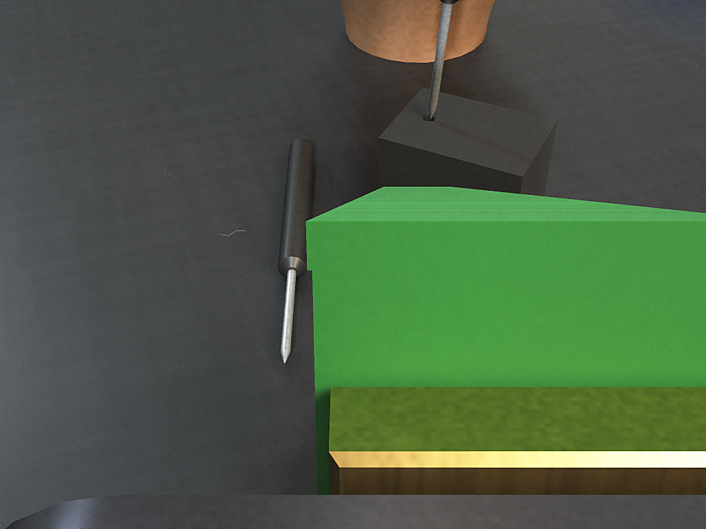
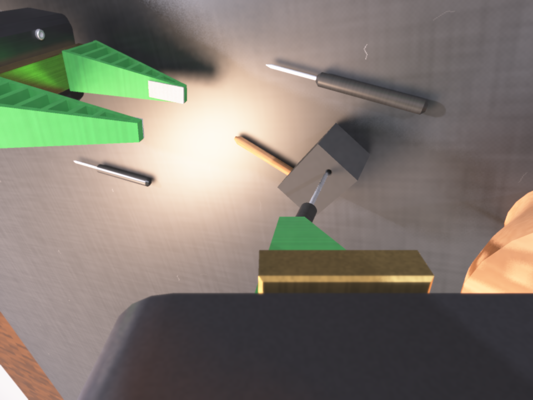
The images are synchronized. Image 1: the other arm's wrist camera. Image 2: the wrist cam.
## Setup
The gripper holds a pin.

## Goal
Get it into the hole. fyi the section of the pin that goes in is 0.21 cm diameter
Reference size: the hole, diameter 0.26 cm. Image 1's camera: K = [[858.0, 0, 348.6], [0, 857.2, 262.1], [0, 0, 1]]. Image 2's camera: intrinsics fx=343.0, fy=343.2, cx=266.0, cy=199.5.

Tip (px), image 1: [430, 118]
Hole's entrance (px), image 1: [429, 117]
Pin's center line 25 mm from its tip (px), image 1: [446, 14]
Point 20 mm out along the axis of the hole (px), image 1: [434, 37]
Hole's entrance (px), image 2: [328, 172]
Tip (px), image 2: [327, 172]
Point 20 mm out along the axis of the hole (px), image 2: [315, 192]
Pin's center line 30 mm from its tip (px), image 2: [308, 209]
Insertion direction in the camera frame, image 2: [0.42, -0.48, 0.77]
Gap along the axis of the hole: 0.2 mm
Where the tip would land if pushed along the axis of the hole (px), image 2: [327, 172]
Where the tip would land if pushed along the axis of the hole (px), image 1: [430, 119]

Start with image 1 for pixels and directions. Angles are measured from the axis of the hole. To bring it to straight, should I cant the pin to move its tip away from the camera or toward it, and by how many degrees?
Tip away from the camera, 3°
